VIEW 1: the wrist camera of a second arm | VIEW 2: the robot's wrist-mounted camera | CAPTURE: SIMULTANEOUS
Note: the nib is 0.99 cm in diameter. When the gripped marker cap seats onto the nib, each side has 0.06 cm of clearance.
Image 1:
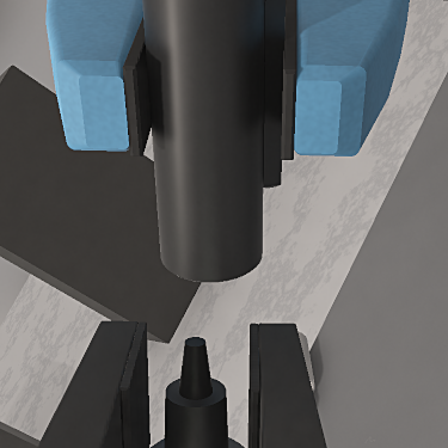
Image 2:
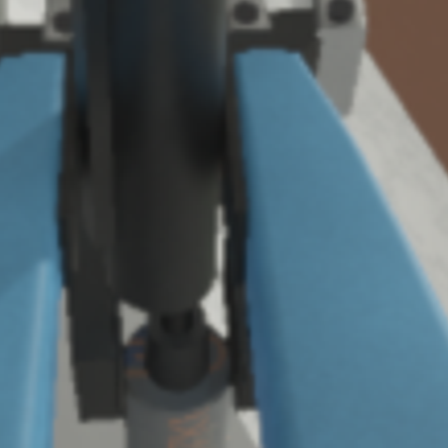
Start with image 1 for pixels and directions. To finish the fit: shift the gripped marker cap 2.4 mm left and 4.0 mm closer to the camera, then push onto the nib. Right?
Not yet. Swing the gripped marker cap's tail end 10 deg farther from the camera, pivoting on its leading end. Then make that move, and slide it straight on.
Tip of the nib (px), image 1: x=195, y=341
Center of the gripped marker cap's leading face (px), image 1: x=211, y=255
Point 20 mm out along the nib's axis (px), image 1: x=193, y=206
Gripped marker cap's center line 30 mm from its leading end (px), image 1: x=205, y=42
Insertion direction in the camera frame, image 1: [-0.02, 0.90, 0.45]
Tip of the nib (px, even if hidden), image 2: x=176, y=290
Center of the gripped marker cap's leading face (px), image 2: x=161, y=273
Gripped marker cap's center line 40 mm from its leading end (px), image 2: x=160, y=22
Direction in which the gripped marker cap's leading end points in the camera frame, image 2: [0.00, 0.76, 0.65]
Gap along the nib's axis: 11.4 mm
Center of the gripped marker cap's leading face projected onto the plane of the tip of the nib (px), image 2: x=162, y=318
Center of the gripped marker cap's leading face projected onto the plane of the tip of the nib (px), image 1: x=211, y=328

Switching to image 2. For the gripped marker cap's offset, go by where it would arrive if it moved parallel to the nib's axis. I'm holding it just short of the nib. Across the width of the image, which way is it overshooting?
To the left.

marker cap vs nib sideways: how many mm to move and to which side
2.0 mm, right

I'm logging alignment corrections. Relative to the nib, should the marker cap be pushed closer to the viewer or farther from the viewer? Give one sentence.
It should be pushed farther from the viewer.

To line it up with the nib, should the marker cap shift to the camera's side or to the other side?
the other side
